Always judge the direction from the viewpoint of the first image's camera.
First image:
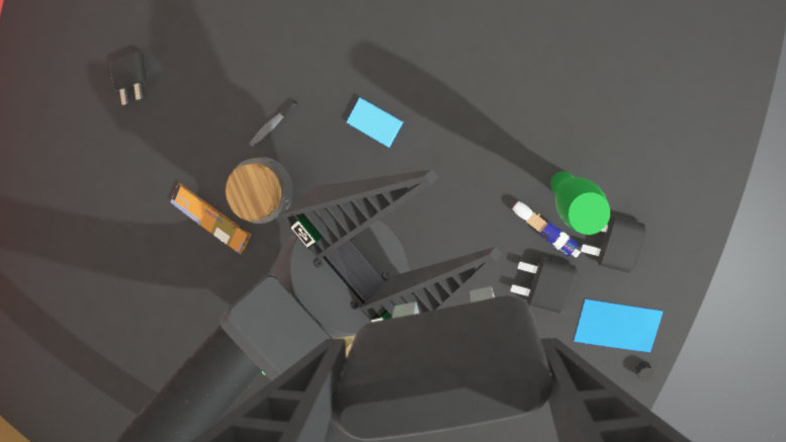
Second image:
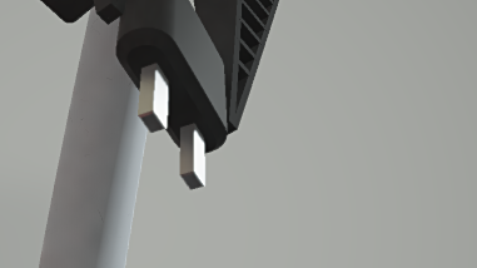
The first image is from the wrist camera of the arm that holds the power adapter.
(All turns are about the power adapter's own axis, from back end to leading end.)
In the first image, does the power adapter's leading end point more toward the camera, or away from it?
away
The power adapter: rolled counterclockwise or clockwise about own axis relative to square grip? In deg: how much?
counterclockwise, 13 degrees
